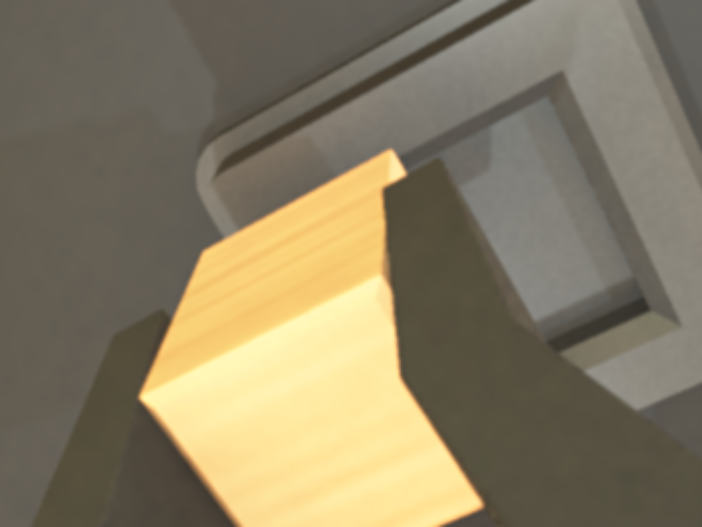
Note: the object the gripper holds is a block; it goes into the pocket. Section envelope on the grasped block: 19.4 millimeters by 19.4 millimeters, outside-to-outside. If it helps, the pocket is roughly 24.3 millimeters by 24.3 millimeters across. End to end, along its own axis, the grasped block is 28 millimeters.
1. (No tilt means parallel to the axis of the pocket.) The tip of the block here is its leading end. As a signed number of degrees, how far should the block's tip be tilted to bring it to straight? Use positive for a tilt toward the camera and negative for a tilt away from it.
-2°
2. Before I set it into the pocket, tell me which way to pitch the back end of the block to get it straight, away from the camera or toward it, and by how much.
Toward the camera by 2°
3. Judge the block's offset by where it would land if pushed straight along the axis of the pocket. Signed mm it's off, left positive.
12.8 mm
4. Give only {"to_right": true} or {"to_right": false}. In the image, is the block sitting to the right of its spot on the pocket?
{"to_right": false}
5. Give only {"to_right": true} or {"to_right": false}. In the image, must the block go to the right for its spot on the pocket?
{"to_right": true}
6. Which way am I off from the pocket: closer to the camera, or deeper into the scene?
Closer to the camera.
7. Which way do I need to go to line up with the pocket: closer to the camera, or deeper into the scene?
Deeper into the scene.
